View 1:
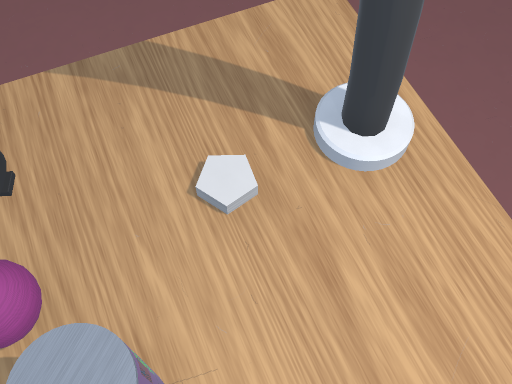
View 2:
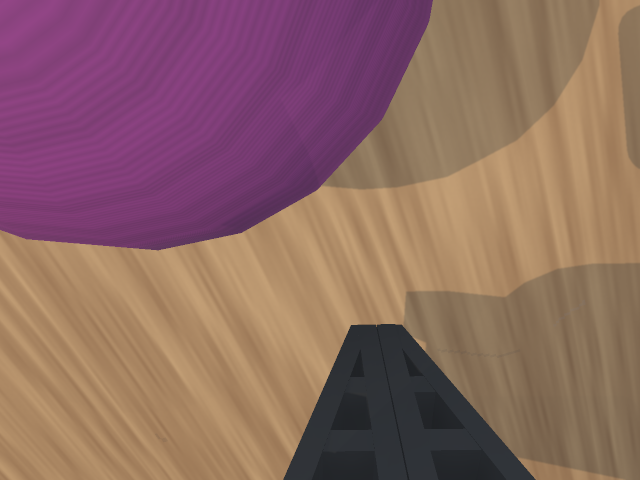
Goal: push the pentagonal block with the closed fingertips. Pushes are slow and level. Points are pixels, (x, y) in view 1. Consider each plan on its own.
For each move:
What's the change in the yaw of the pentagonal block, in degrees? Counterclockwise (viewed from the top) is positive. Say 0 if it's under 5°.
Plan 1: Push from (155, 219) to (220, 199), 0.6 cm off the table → 22
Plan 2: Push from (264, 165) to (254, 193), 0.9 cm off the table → -23
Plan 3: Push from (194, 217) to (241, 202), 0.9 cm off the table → 34
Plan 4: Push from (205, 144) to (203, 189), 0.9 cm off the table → 47
